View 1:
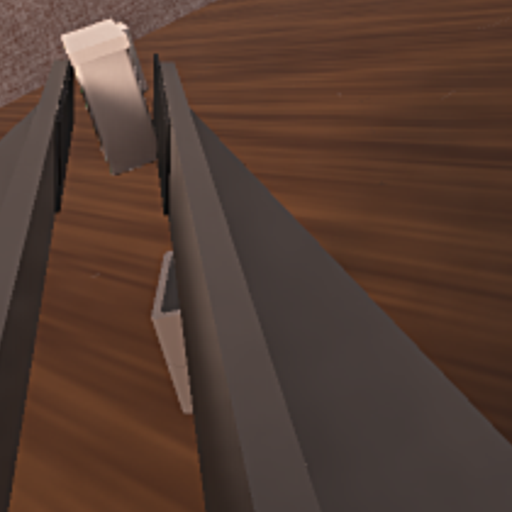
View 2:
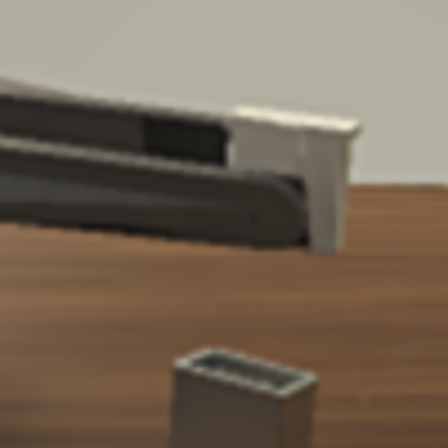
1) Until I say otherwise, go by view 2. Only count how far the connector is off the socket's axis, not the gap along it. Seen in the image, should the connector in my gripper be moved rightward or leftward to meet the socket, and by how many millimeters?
Leftward, 4.1 mm
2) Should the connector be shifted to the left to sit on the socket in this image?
Yes
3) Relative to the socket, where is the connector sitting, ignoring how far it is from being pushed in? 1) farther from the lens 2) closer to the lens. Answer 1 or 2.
1
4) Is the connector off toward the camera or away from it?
away
